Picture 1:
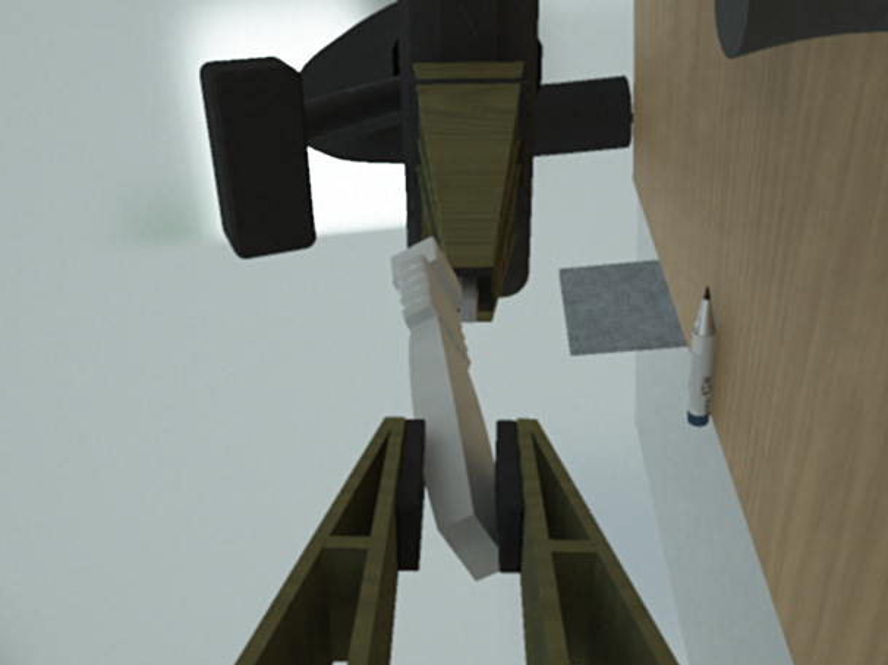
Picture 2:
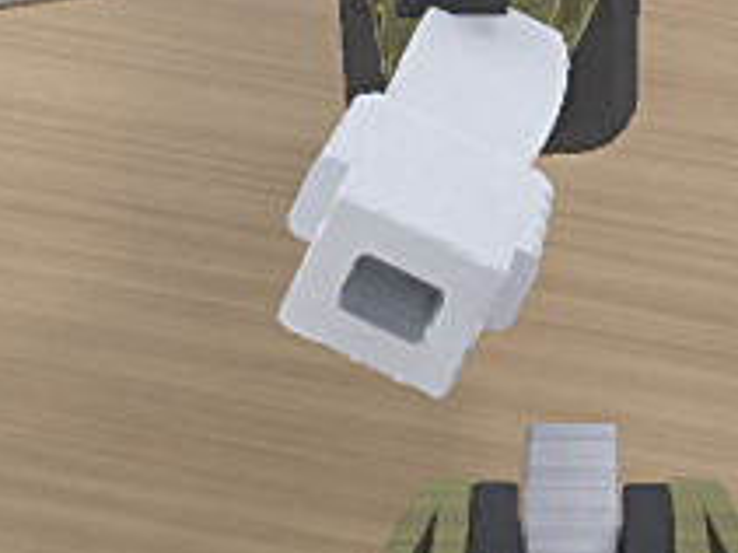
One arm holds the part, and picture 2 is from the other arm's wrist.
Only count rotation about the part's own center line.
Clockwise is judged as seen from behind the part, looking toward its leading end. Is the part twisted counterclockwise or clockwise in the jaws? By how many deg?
Counterclockwise, 27 deg
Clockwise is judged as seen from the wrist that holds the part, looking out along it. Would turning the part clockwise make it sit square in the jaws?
Yes
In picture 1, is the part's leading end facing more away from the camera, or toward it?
Away
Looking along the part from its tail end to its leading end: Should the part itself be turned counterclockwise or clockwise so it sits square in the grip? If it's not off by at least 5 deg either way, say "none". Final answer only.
Clockwise
